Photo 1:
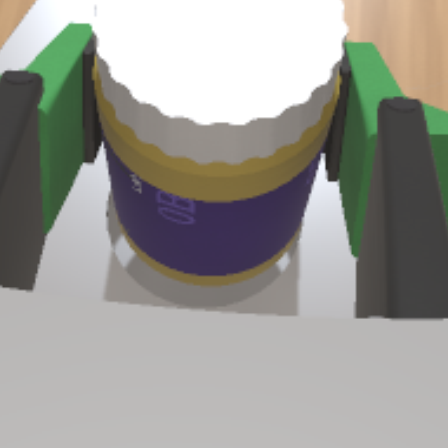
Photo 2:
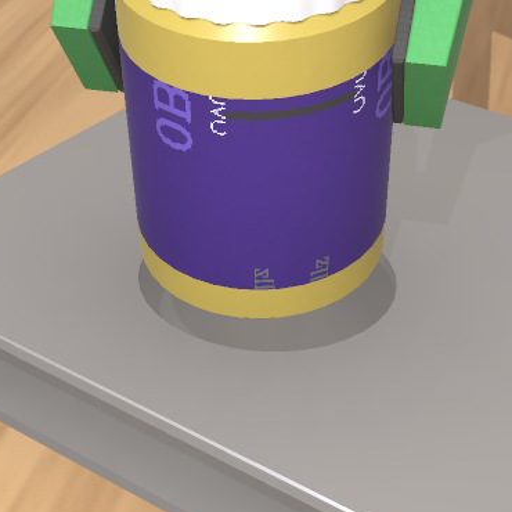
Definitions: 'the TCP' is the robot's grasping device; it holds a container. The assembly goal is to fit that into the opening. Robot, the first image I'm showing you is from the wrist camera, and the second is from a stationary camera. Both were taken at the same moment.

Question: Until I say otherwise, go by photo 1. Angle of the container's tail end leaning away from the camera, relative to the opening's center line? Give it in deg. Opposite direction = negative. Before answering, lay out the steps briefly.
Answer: If it were straight, the container would be seen about 16° from end-on
It's seen about 26° from end-on
Its tail end leans 26 - 16 = 10° farther from the camera, so its leading end points closer to the camera
So: 10
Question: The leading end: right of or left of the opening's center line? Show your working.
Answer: Leading end at (209, 202), opening at (204, 211)
Gap along the axis ≈ 7.1 mm
Pushed straight in, it lands at (209, 210)
Its miss has a component of 5.3 px right
Scale that way ≈ 4.19 px/mm
Offset = 5.3 / 4.19 = 1.3 mm
So: right
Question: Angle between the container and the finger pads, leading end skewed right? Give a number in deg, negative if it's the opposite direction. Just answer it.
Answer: -1
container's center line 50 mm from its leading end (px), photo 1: (216, 80)
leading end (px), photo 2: (261, 242)
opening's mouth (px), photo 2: (266, 275)
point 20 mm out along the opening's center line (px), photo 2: (271, 178)
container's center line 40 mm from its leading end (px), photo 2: (258, 47)
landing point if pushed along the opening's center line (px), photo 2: (259, 276)
